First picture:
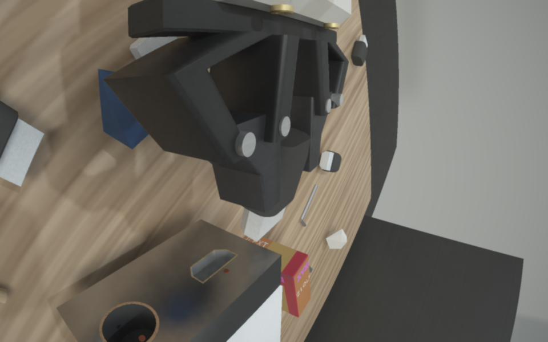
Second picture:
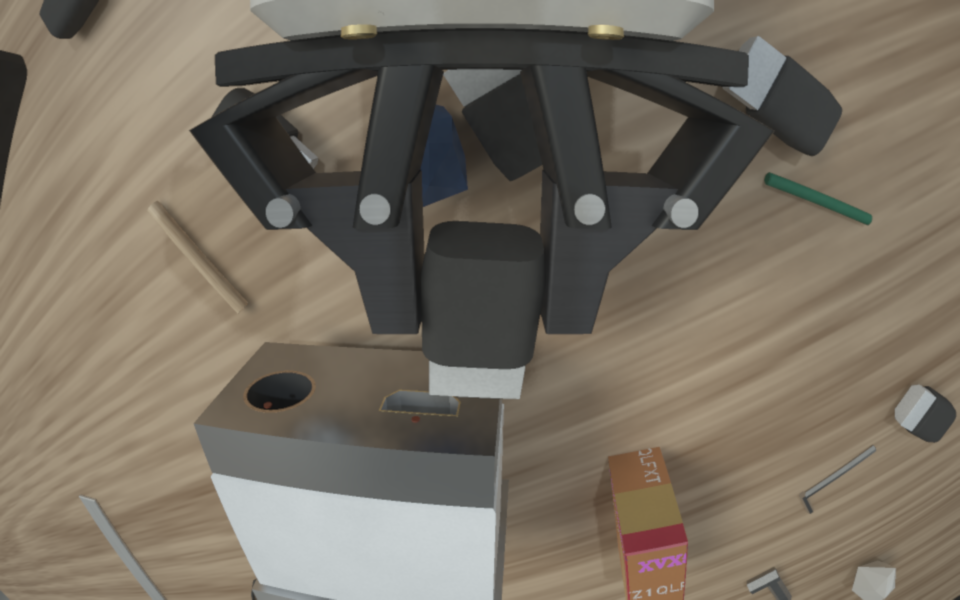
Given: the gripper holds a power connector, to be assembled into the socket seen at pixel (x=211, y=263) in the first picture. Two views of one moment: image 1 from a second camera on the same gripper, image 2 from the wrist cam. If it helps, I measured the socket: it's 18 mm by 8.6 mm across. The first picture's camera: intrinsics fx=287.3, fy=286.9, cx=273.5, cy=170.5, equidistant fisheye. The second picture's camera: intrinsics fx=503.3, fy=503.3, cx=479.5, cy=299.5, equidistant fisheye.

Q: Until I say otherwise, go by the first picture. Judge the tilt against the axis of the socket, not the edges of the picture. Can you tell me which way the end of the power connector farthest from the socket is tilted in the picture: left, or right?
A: Right

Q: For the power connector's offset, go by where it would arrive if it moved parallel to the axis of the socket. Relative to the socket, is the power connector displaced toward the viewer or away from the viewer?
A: Away from the viewer

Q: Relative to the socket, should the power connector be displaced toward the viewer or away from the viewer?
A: Toward the viewer

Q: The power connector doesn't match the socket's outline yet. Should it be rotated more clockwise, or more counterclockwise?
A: It should be rotated more clockwise.

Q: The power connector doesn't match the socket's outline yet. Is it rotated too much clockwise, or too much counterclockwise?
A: It's rotated too much counterclockwise.

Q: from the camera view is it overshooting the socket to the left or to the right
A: to the right

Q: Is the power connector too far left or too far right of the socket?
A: right

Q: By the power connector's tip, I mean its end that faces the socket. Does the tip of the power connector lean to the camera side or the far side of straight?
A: It leans to the far side, by 6°.
